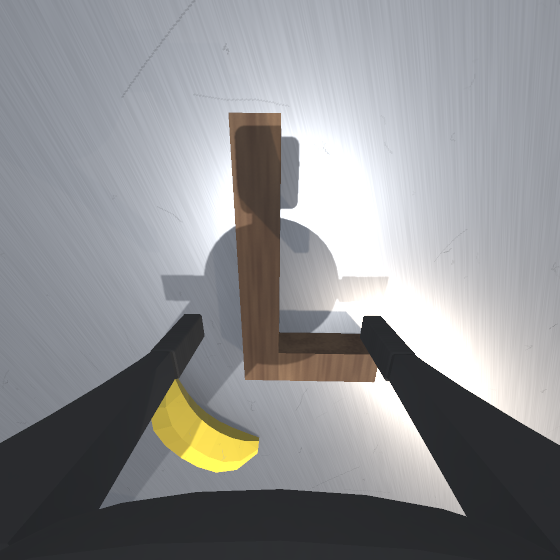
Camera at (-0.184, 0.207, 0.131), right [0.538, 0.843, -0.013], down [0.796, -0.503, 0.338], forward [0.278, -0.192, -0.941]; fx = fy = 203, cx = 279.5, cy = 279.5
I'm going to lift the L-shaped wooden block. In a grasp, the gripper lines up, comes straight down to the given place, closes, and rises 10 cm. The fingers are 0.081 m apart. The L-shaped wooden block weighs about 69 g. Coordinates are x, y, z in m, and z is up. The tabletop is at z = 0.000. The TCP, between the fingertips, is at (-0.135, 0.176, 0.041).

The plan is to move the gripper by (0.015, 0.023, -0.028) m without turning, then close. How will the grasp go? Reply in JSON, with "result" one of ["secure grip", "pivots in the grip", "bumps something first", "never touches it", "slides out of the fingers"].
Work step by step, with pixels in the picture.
Open fingertips: (261, 302) and (387, 303)
Their height above the table: 0.013 m
Way in: a finger hits the L-shaped wooden block at (257, 300).
Answer: {"result": "bumps something first"}

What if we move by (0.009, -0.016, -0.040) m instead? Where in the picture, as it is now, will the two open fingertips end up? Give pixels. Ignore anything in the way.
(214, 314) and (325, 315)

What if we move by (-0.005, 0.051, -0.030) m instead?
(281, 252) and (416, 253)

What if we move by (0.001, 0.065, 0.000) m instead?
(314, 261) and (493, 262)

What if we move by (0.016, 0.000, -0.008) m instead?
(226, 338) and (367, 339)

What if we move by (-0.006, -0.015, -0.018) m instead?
(189, 313) and (323, 314)

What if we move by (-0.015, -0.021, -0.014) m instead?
(166, 310) and (306, 311)
